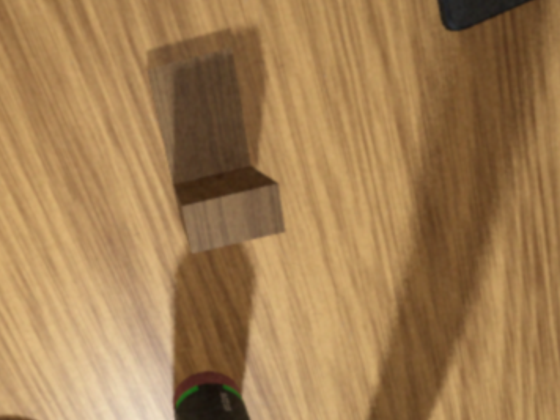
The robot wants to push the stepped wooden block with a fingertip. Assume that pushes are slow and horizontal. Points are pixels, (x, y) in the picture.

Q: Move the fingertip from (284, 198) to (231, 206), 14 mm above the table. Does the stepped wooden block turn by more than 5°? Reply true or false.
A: true
